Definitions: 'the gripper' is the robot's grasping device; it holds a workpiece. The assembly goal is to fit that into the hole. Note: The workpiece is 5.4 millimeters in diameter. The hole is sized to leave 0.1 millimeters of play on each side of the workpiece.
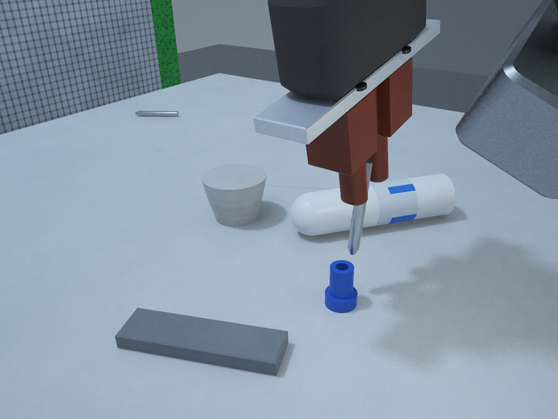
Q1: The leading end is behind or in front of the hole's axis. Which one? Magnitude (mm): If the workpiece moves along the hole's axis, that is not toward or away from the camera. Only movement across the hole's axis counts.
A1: Behind, 8 mm

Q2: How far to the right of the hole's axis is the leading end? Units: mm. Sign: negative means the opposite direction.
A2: 4

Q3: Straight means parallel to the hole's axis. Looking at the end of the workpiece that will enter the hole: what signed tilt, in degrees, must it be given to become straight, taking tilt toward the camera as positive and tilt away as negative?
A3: -11°

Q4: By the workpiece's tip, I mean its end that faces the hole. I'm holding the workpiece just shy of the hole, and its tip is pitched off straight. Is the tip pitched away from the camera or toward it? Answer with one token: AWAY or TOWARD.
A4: TOWARD

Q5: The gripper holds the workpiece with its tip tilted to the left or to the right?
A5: The tip is tilted to the left.

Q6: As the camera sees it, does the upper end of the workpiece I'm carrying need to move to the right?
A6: No

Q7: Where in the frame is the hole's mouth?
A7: (342, 266)

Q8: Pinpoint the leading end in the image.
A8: (352, 253)

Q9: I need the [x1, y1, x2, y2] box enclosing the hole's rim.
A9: [335, 263, 348, 270]

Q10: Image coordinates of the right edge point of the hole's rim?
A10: (348, 267)

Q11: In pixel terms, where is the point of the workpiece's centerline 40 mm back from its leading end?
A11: (365, 167)

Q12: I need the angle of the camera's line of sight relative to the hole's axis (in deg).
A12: 56°

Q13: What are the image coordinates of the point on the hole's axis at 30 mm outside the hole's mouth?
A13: (344, 206)

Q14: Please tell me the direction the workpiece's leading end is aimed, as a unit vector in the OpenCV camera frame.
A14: [-0.10, 0.95, 0.30]

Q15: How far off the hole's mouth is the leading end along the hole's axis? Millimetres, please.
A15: 2 mm

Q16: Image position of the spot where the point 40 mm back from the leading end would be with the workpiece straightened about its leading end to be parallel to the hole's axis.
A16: (355, 172)

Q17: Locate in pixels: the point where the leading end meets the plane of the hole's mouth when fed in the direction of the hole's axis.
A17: (352, 257)
